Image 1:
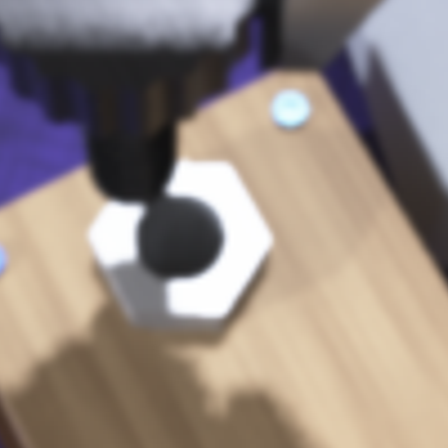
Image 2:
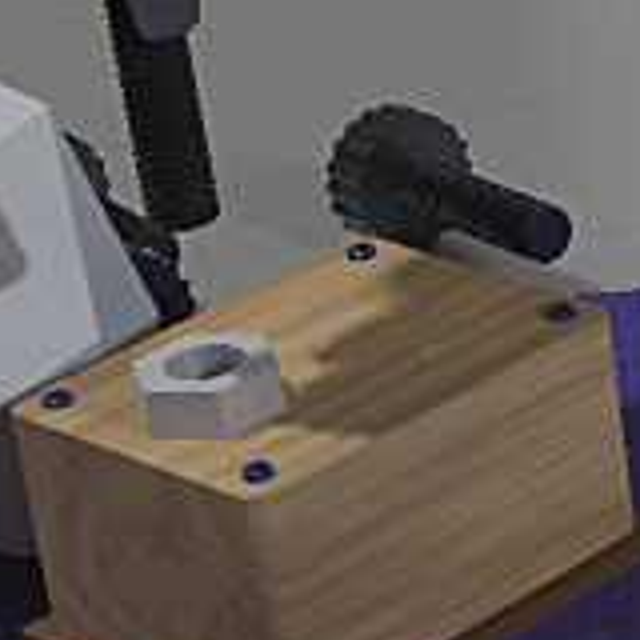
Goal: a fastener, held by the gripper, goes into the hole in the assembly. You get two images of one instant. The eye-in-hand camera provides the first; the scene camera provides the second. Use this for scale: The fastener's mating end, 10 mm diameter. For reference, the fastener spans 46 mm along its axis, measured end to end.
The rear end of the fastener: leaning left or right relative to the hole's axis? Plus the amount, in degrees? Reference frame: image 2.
0.9 deg left
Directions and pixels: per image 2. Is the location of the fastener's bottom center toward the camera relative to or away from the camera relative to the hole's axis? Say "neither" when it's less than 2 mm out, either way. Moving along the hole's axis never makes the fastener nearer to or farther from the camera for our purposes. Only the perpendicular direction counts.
toward
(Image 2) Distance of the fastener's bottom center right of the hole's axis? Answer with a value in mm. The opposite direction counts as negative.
1
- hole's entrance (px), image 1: (180, 237)
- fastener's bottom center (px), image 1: (133, 166)
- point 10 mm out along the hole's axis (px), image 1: (178, 208)
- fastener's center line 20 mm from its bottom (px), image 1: (126, 89)
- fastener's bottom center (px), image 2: (184, 219)
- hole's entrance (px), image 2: (204, 362)
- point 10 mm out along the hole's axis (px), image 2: (192, 295)
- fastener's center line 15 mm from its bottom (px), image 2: (163, 113)
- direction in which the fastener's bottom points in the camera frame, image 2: [0.09, 0.89, 0.44]
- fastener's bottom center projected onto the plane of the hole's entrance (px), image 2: (211, 375)
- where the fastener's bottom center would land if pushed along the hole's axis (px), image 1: (140, 236)
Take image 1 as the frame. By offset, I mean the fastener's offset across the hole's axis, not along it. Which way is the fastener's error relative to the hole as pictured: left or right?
Left
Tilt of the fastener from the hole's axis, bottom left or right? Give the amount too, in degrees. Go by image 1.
0.6 deg left
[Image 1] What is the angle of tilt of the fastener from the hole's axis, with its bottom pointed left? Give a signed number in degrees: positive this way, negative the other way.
0.6
